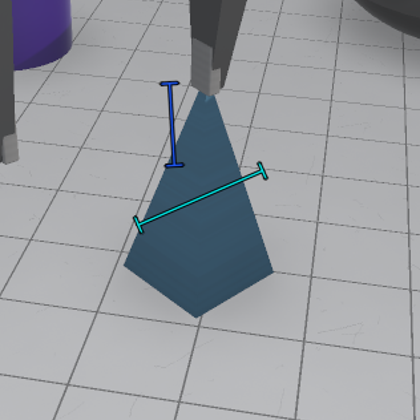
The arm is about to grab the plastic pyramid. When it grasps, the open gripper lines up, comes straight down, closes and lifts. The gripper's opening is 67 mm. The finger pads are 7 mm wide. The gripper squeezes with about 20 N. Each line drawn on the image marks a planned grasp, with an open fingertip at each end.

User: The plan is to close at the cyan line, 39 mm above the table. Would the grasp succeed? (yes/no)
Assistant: yes
